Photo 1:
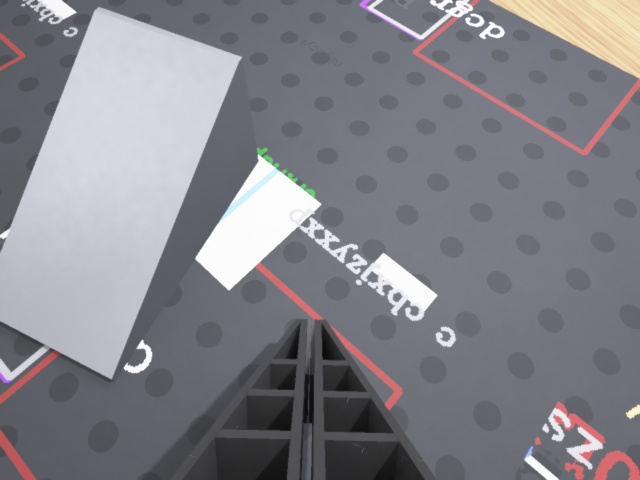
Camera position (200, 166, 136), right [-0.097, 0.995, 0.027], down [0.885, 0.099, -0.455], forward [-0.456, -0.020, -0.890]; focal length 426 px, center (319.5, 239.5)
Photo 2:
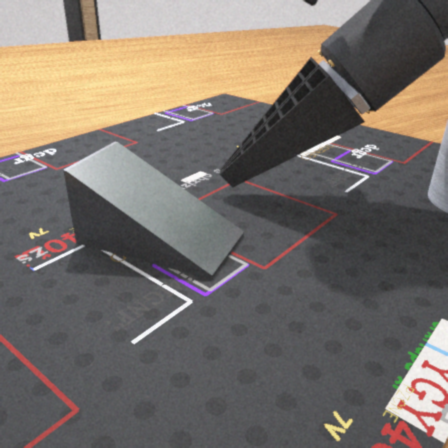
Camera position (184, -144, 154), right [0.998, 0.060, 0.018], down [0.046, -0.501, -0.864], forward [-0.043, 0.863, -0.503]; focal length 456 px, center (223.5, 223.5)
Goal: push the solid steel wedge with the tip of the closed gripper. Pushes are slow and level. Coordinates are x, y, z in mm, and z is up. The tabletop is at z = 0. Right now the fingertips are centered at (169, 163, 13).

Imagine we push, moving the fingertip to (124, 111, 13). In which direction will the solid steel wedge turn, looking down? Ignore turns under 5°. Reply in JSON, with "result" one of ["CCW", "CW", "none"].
{"result": "none"}
